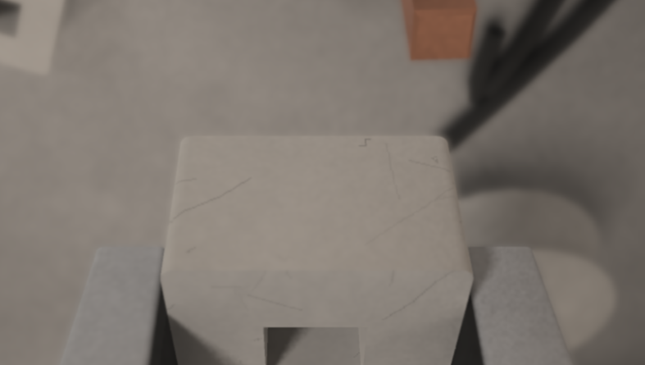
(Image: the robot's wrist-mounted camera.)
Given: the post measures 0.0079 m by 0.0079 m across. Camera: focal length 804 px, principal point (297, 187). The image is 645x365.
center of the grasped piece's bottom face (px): (312, 221)
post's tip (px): (443, 38)
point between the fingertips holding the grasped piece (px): (313, 286)
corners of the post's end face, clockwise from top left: (418, 16), (473, 15), (467, 58), (415, 60)
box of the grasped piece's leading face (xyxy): [178, 133, 449, 293]
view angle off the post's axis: 37°
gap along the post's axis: 30 mm
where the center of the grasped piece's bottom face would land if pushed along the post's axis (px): (309, 43)
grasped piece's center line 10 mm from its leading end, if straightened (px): (313, 302)
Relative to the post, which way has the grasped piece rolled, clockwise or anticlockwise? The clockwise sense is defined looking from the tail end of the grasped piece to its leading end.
clockwise
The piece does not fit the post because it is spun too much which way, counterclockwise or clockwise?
clockwise
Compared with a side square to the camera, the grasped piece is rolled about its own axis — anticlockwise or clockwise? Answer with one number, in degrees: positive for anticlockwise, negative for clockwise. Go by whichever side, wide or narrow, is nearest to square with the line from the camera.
-1
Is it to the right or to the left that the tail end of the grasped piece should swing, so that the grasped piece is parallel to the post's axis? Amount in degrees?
0°
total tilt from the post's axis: 0°
